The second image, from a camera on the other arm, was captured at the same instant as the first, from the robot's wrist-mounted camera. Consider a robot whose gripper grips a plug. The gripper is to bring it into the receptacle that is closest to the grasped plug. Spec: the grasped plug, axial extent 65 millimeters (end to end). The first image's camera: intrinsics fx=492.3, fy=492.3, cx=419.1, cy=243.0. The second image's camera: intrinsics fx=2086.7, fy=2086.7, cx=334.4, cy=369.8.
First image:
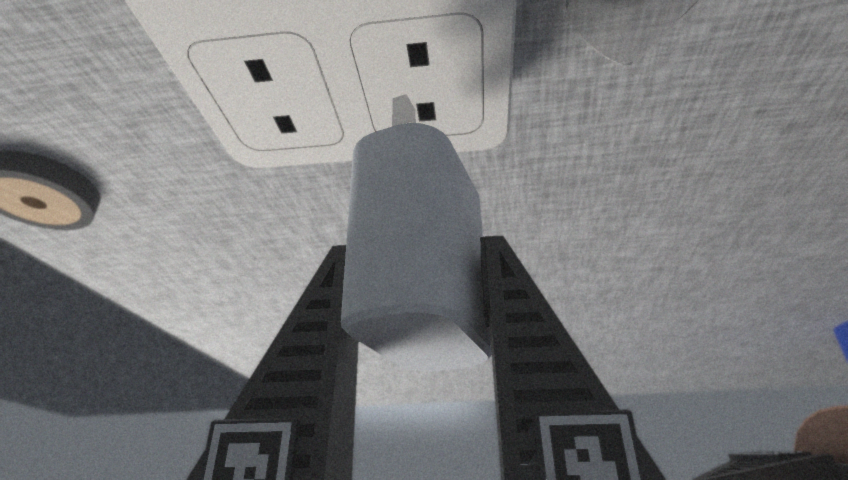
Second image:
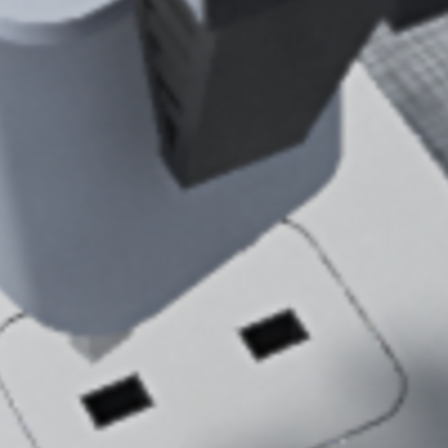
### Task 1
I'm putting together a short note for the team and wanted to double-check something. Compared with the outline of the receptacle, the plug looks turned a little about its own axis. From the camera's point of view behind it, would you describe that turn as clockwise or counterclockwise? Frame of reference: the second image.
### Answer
Counterclockwise

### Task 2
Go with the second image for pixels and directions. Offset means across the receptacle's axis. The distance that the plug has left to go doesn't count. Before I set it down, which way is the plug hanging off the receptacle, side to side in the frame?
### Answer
Left

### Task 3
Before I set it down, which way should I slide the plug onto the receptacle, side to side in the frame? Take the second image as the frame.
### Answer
Right

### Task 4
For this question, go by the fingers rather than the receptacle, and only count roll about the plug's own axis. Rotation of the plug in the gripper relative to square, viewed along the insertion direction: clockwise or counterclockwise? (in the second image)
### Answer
Counterclockwise

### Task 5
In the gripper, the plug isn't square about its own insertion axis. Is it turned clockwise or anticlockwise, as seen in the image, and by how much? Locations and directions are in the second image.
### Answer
anticlockwise, 16°
